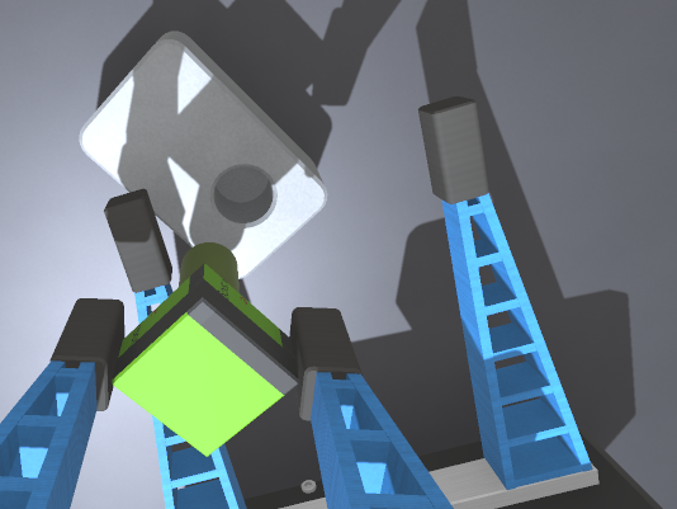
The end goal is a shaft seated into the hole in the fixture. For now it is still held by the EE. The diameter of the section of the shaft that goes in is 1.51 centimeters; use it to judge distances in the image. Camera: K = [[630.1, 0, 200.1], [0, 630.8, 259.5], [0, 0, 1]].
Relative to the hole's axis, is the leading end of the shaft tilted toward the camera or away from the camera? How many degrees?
0 degrees
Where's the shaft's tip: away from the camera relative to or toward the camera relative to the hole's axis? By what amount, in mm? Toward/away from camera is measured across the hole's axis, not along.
away, 16.0 mm
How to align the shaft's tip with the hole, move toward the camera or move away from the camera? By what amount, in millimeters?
toward, 16.0 mm
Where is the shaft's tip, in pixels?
(209, 268)
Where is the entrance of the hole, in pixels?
(243, 196)
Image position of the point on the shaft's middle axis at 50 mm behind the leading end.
(205, 378)
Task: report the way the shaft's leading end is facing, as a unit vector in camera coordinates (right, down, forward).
[0.03, -0.42, 0.91]
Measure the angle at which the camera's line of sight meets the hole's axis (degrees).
19 degrees
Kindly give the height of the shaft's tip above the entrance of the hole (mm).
11.0 mm
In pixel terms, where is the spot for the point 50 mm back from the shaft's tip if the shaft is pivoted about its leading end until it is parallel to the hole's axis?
(205, 378)
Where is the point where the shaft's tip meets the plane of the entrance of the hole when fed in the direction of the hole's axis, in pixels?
(210, 251)
